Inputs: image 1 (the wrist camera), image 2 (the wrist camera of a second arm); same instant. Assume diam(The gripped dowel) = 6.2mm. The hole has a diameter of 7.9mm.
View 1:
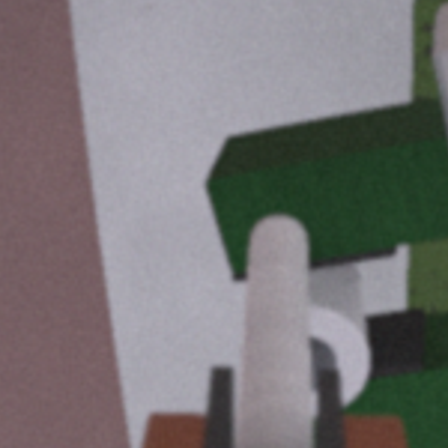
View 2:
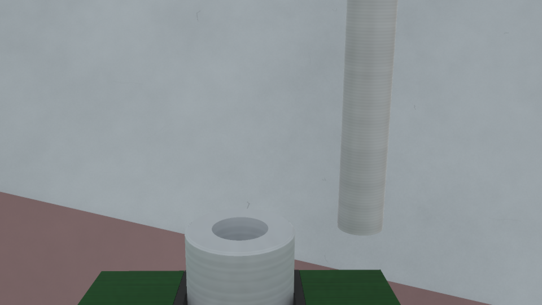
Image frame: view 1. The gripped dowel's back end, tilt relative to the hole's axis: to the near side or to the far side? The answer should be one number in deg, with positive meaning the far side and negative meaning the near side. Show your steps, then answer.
Leading end at (278, 241)
30 mm back along its center line: (275, 382)
If it were straight, that would be at (275, 382)
The difference has a component of 0.0 px to the near side
At about 9.66 px/mm, that's 0.0 / 9.66 = 0.0 mm
Its back end leans asin(0.0 / 30) = 0° that way
Answer: 0

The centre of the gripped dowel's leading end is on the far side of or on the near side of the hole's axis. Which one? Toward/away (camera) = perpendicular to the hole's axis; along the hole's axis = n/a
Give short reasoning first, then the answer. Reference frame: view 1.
View 1: leading end at (278, 241), hole at (304, 364)
View 2: leading end at (359, 226), hole at (240, 228)
Let g be the gap along the axis, d the offset away from view 1's camera, and s the offset to the right in view 1
s ≈ -3.0 mm
In view 1 it looks -13.7 mm out along the axis: 0.51 g + 0.86 d + 0.02 s = -13.7
In view 2 it looks 0.0 mm out along the axis: 0.91 g + 0.11 d - 0.39 s = 0.0
Solving: g = 0.7 mm, d = -16.3 mm
Answer: near side

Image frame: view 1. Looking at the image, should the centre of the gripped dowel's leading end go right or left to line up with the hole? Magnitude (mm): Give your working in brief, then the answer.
Leading end at (278, 241), hole at (304, 364)
Gap along the axis ≈ 0.7 mm
Pushed straight in, it lands at (278, 239)
Its miss has a component of 25.9 px left
Scale that way ≈ 8.73 px/mm
Offset = 25.9 / 8.73 = 3.0 mm
Answer: 3.0 mm right
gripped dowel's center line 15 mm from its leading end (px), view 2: (365, 120)
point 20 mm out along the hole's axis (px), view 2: (238, 86)
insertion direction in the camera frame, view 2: [-0.01, 0.96, 0.29]
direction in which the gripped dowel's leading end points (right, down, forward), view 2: [-0.01, 0.96, 0.29]
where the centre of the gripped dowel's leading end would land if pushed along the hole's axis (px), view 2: (359, 230)
